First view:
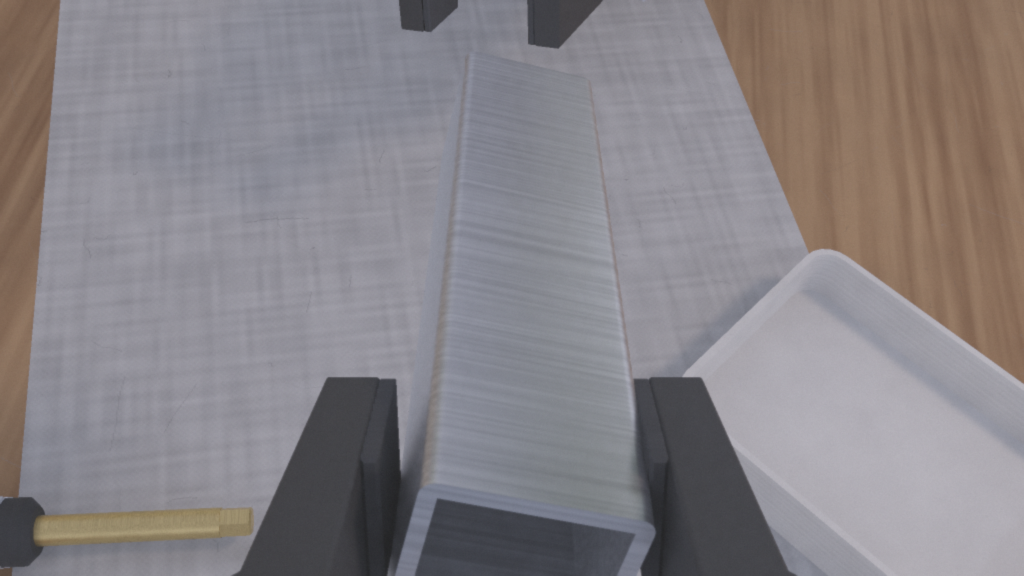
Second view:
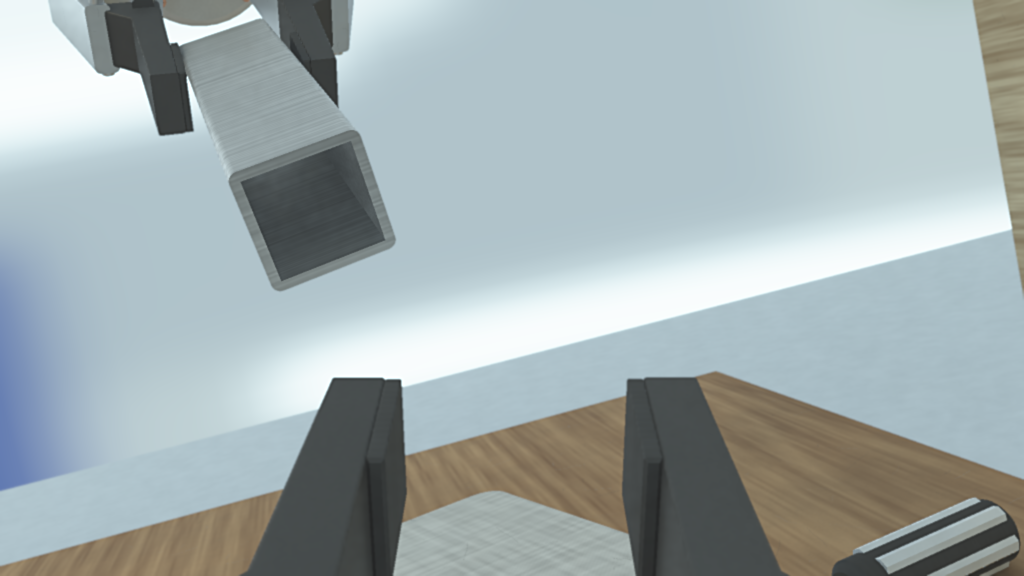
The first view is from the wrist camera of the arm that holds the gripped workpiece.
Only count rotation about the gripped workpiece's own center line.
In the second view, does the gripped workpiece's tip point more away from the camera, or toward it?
toward
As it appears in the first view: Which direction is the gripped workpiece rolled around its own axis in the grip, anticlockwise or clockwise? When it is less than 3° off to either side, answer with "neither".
clockwise
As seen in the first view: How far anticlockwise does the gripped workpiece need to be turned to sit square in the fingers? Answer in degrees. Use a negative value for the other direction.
14
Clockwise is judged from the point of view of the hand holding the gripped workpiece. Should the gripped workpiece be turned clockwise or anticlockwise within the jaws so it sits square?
anticlockwise
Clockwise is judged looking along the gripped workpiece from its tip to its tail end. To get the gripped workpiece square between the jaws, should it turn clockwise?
yes
